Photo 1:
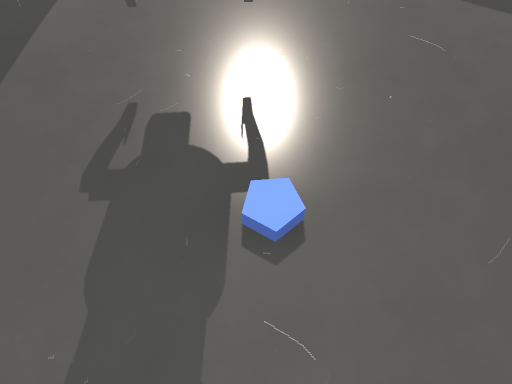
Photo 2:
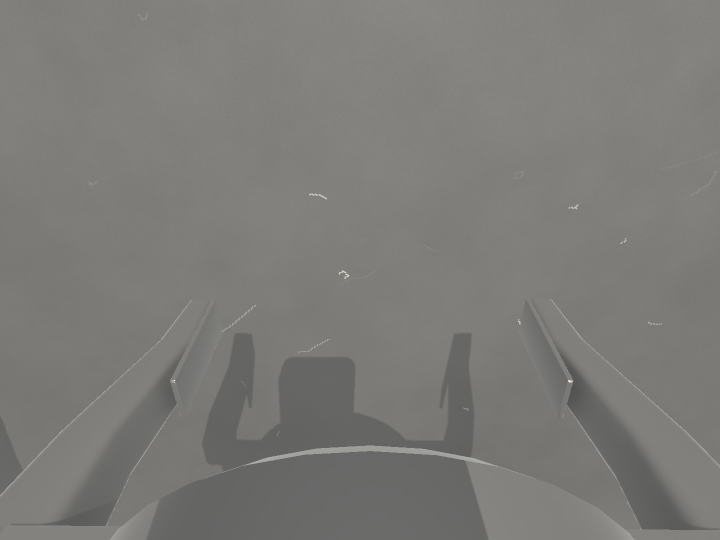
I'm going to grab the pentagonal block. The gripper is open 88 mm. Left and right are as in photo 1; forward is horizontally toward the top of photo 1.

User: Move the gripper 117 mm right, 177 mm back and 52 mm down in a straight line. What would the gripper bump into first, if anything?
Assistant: The pentagonal block
